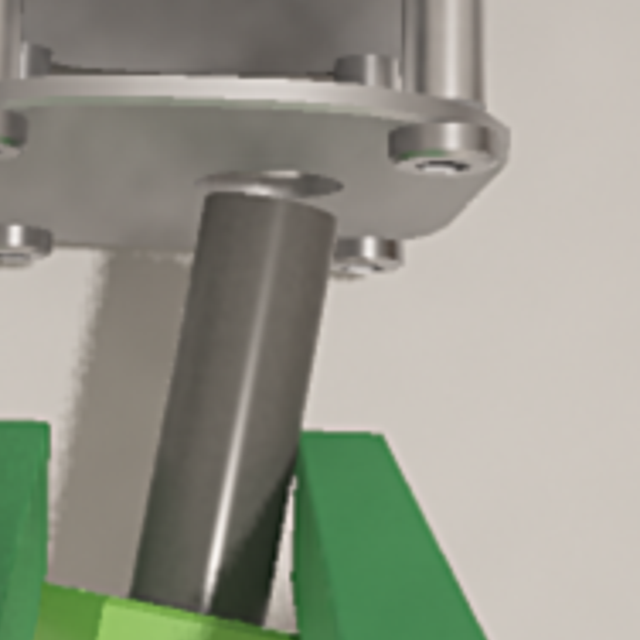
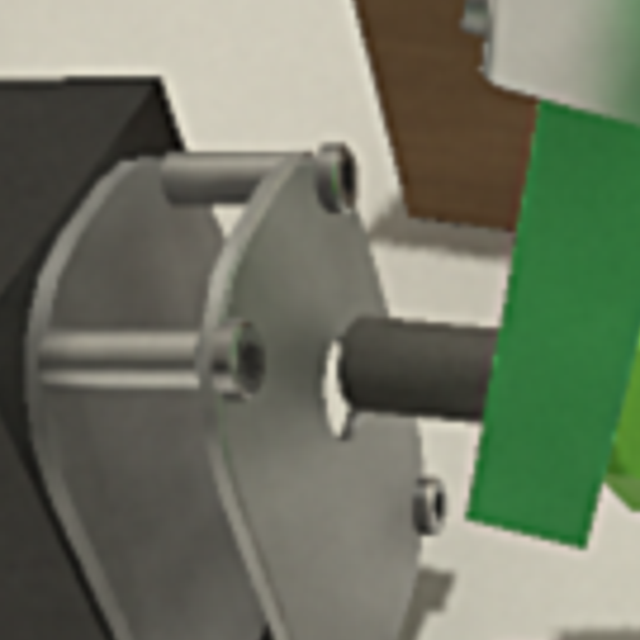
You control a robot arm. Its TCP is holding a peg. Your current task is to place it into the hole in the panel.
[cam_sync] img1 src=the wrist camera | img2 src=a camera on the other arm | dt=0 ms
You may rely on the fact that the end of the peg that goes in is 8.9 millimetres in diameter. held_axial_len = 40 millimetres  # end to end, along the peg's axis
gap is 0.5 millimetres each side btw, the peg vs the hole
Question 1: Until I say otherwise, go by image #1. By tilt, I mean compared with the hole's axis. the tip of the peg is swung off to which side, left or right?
right
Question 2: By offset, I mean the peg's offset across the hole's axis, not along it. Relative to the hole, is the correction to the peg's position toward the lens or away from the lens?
Away from the lens
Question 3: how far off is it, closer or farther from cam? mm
closer, 3 mm
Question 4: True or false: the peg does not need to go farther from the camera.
False
